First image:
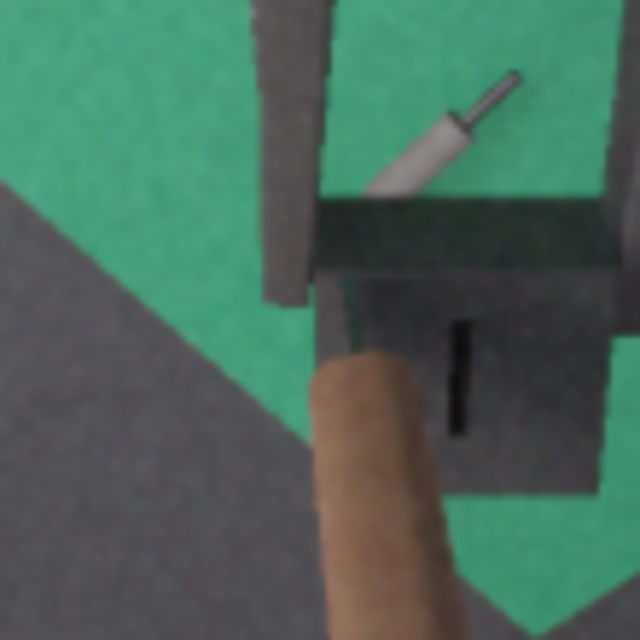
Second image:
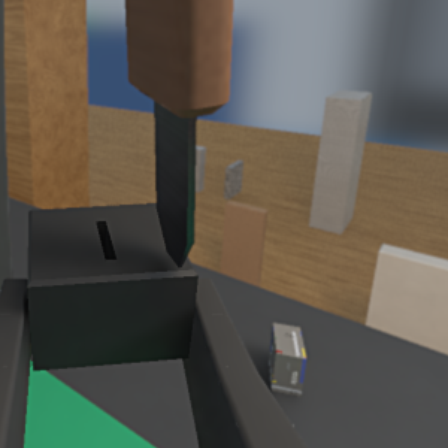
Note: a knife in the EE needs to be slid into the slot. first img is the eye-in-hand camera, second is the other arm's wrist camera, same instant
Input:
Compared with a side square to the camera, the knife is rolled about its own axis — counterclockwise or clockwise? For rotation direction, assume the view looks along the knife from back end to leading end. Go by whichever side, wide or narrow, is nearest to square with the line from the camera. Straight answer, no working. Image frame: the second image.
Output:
Counterclockwise

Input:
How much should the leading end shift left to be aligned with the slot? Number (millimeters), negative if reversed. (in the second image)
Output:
14

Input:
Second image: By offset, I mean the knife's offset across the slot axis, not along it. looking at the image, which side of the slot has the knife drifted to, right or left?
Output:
right

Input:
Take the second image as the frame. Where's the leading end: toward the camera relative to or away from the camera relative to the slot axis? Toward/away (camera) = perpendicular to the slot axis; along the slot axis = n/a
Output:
Toward

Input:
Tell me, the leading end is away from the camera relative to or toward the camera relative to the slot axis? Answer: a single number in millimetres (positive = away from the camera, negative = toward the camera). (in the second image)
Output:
-7

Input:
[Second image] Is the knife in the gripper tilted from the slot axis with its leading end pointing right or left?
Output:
Right

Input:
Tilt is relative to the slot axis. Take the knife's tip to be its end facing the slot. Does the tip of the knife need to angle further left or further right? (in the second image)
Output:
Further left

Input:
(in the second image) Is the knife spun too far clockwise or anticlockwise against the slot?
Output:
anticlockwise

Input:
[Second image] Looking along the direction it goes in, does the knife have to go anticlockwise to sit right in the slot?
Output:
No

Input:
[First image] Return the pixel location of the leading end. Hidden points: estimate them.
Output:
(351, 303)

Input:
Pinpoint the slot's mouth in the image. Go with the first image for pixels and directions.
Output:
(459, 381)

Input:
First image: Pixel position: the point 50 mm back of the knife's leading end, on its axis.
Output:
(390, 567)

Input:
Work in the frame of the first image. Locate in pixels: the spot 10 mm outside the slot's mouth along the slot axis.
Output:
(464, 426)

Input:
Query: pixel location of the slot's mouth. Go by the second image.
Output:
(105, 239)

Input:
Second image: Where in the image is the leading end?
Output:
(174, 259)

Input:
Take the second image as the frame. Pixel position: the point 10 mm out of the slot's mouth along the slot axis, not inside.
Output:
(106, 197)

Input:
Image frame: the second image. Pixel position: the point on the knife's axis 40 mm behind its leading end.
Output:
(173, 52)

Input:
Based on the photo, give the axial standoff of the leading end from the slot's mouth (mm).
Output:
1 mm

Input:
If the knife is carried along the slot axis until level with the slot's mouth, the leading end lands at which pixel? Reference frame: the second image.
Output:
(173, 263)

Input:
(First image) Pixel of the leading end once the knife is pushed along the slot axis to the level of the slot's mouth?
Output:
(351, 299)

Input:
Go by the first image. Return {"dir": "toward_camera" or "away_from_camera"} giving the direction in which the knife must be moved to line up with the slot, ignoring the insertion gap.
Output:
{"dir": "away_from_camera"}

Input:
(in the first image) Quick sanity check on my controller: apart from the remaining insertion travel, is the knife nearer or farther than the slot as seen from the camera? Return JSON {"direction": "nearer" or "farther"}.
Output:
{"direction": "nearer"}
